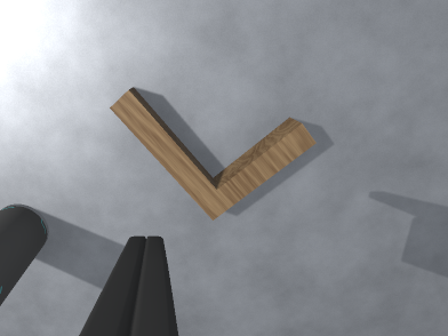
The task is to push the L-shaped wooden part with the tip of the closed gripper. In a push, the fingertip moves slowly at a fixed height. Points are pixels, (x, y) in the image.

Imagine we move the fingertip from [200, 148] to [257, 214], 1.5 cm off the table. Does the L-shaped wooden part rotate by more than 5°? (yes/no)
no
